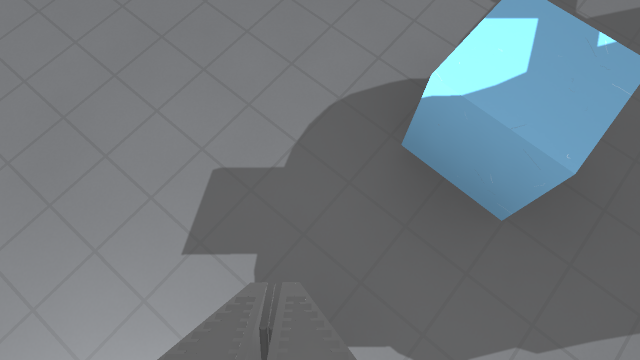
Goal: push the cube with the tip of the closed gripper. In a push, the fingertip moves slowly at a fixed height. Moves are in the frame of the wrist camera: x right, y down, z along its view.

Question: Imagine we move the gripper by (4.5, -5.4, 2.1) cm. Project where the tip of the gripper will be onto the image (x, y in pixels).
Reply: (441, 95)

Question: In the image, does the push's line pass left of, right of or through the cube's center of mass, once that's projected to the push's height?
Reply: Left of it

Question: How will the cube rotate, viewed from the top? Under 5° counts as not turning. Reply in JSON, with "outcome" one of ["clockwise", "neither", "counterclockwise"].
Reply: {"outcome": "clockwise"}
